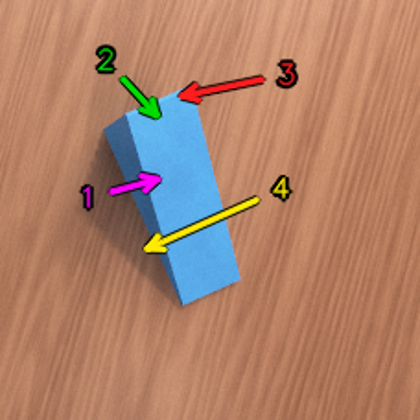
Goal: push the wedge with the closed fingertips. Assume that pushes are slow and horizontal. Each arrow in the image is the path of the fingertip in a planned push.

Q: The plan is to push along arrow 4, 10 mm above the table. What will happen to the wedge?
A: It slides, and turns clockwise by about 45° (seen from above).
